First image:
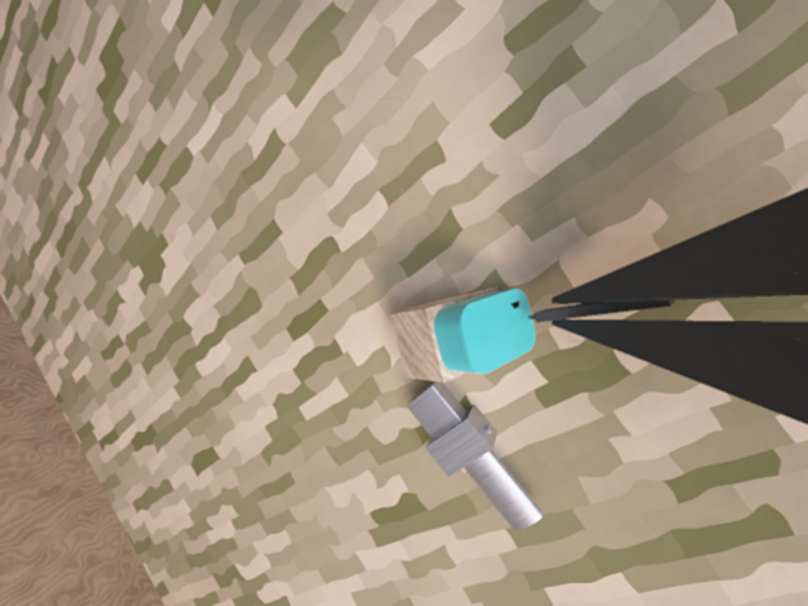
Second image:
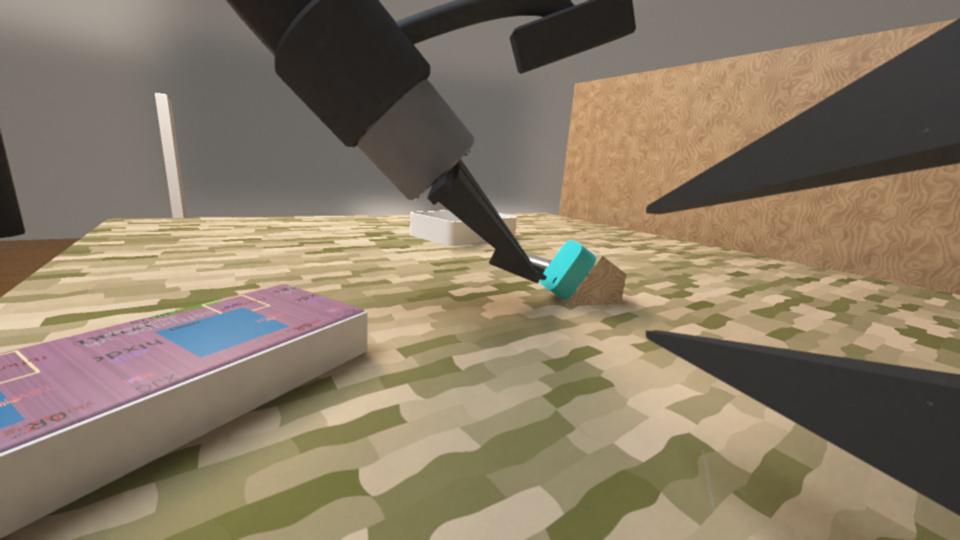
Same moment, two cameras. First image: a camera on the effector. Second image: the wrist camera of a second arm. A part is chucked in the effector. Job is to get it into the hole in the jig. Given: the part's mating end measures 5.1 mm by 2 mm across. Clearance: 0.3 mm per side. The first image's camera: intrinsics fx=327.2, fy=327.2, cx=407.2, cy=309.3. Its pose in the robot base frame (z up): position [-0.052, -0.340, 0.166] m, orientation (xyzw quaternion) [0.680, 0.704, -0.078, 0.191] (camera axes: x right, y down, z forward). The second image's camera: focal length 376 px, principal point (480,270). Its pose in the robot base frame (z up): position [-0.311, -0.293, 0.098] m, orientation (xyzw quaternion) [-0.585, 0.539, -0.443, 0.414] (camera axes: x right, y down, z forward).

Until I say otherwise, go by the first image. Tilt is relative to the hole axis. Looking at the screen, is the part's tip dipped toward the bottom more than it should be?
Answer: Yes
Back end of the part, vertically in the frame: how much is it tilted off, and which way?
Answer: 2°, up
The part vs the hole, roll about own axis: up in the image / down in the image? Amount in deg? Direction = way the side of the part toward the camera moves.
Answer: Can't tell exactly from this view: somewhere between 23° up and 14° down. A closer look or another angle would help.
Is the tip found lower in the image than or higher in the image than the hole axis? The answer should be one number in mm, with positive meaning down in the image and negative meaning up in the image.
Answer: 5.9
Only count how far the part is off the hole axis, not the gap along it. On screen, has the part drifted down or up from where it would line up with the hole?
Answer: Down
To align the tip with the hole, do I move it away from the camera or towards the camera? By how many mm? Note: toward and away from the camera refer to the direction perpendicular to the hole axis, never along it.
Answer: Towards, 3.6 mm
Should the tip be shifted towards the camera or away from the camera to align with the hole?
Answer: Towards
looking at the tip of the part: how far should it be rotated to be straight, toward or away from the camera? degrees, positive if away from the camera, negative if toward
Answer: +10°
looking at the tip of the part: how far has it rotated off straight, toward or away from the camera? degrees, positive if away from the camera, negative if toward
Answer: -10°
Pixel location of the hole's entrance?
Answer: (515,304)
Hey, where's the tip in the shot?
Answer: (528,317)
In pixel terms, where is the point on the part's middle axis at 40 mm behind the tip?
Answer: (639,302)
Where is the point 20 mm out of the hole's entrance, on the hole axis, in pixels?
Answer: (559,299)
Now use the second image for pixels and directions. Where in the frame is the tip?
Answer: (546,278)
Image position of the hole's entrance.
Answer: (554,280)
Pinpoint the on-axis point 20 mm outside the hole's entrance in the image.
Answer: (535,267)
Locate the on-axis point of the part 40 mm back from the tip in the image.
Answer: (502,260)
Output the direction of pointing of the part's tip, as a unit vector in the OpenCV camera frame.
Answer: [0.87, 0.35, 0.34]
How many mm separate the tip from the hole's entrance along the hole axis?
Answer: 3.1 mm
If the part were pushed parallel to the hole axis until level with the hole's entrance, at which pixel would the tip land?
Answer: (549,280)
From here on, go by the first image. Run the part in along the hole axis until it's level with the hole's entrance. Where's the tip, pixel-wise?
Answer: (522,317)
